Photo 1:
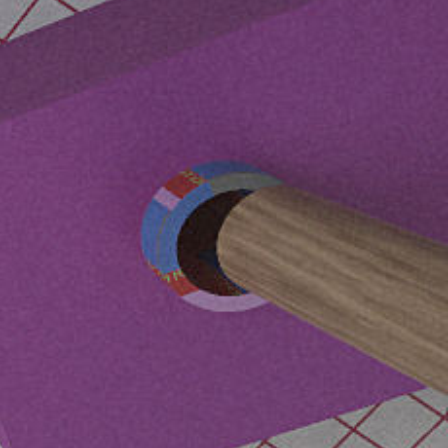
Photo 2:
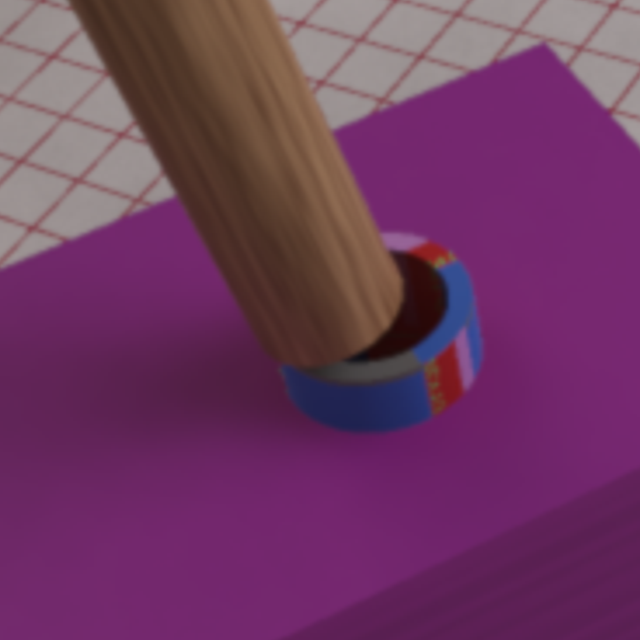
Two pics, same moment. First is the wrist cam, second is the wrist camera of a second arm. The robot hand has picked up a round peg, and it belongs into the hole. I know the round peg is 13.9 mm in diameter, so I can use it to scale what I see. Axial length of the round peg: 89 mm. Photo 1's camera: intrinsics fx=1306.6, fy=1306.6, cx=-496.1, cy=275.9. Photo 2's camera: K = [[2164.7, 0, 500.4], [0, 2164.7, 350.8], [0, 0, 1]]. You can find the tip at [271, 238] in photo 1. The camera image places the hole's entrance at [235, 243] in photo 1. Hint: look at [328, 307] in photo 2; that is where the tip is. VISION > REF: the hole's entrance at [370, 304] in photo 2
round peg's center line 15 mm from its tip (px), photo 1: [349, 274]
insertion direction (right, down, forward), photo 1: [0.13, -0.30, 0.94]
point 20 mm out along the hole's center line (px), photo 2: [333, 136]
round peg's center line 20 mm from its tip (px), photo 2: [245, 146]
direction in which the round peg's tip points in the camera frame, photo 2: [0.28, 0.65, 0.71]
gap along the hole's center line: 1.4 mm
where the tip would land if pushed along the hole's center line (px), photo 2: [331, 318]
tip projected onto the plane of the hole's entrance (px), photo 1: [266, 235]

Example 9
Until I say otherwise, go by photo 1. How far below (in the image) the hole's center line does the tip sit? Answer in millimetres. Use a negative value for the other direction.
-1.2

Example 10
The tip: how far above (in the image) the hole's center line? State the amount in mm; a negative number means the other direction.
1.2
